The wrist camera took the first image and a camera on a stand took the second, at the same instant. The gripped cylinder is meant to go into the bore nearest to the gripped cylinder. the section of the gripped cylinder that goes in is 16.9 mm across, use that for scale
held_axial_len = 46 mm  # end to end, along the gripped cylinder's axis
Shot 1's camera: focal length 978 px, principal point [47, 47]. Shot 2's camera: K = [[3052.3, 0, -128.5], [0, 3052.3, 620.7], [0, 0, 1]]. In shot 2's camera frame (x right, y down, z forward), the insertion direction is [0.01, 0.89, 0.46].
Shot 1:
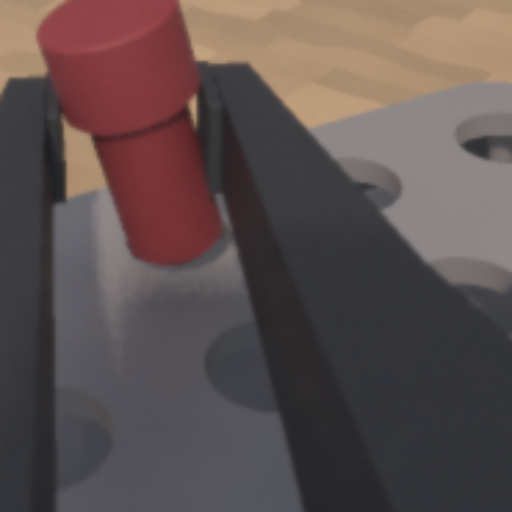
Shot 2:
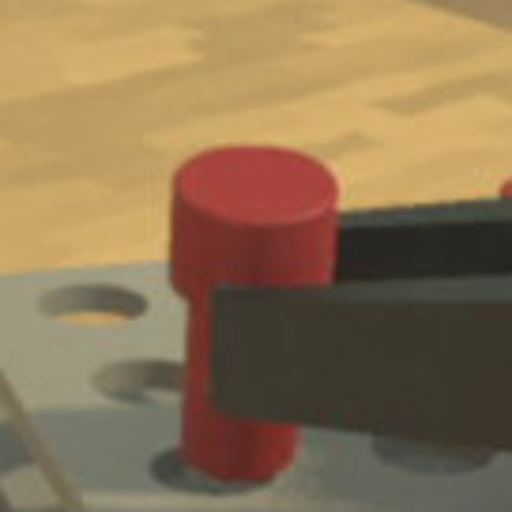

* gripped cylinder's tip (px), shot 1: [177, 240]
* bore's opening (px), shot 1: [178, 237]
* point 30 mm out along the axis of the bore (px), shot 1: [161, 89]
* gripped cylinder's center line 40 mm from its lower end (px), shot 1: [115, 44]
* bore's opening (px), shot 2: [212, 469]
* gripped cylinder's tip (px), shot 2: [236, 459]
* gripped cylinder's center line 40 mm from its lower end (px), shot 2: [252, 217]
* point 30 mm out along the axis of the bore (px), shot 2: [220, 276]
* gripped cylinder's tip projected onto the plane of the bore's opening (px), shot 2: [236, 470]
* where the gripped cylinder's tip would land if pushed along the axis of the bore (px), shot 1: [178, 249]

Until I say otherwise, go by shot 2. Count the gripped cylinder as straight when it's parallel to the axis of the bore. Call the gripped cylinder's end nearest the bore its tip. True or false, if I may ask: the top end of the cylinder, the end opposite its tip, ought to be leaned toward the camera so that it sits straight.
False

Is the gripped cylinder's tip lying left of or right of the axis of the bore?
right

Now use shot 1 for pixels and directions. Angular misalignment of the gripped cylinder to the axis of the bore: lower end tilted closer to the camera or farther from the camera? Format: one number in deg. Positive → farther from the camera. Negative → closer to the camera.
1
